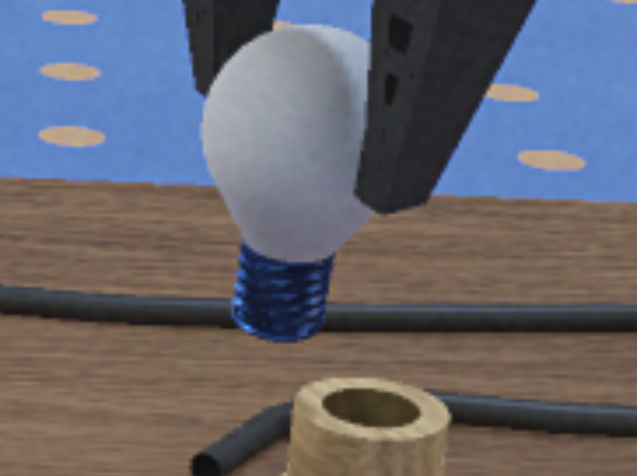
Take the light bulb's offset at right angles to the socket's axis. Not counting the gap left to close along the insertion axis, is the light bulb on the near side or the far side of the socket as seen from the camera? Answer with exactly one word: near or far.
far
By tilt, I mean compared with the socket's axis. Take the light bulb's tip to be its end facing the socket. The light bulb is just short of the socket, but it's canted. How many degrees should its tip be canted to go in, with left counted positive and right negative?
-3°
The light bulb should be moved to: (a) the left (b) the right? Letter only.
b
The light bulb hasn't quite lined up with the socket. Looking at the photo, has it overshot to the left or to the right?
It has overshot to the left.
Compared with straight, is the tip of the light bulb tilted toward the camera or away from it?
The tip is tilted 10° away from the camera.
